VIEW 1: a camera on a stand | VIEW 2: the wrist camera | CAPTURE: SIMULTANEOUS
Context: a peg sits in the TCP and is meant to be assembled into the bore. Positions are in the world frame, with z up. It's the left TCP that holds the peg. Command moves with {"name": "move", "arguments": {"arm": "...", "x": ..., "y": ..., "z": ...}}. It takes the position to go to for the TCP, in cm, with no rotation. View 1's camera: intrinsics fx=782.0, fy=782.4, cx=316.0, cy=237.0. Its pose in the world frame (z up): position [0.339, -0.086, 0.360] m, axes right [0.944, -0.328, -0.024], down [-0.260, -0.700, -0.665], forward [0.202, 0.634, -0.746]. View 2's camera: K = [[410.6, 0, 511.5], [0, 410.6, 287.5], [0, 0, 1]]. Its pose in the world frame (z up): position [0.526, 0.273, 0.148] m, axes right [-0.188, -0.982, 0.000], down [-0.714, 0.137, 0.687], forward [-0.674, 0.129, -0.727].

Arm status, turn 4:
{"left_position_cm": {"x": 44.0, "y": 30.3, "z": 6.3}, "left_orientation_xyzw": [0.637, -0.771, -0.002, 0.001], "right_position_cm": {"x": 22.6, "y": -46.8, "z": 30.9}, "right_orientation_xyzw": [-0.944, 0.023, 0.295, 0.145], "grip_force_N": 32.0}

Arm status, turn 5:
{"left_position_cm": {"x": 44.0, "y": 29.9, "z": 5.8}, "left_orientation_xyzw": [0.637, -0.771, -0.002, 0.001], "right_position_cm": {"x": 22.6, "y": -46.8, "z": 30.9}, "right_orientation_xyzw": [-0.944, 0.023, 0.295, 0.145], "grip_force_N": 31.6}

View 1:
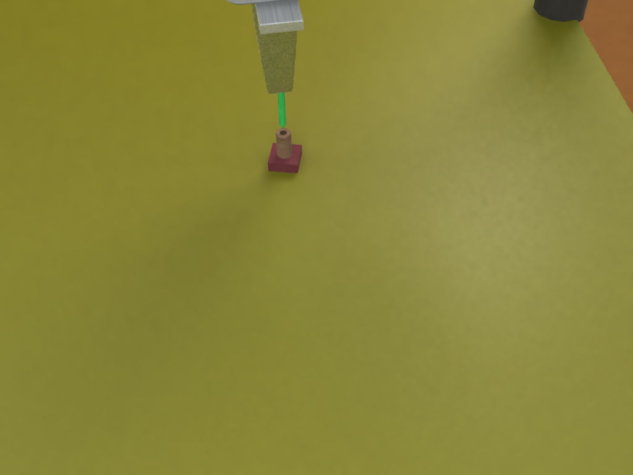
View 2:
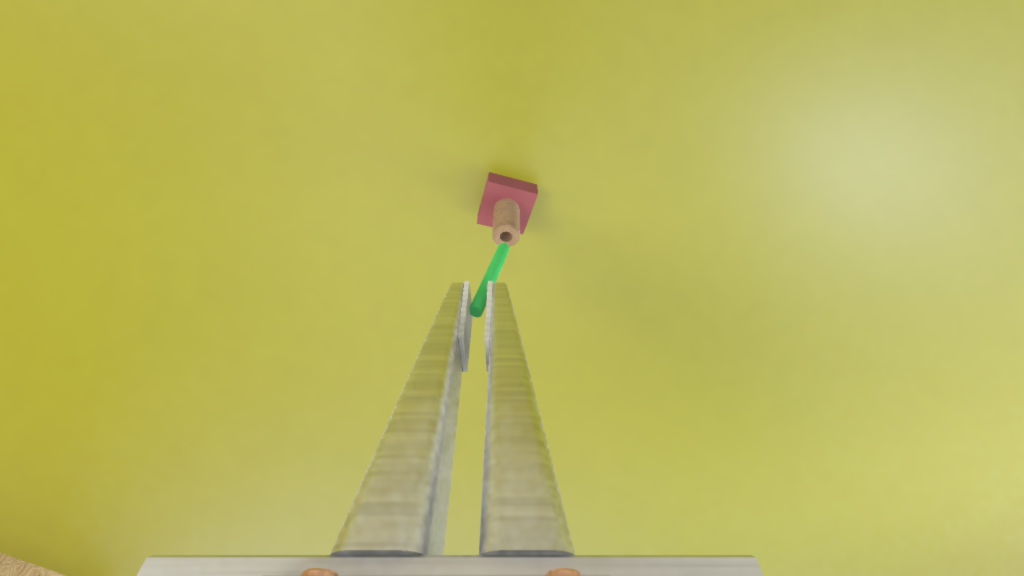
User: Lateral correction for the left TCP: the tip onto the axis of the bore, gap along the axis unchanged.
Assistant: {"name": "move", "arguments": {"arm": "left", "x": 44.0, "y": 29.9, "z": 5.8}}
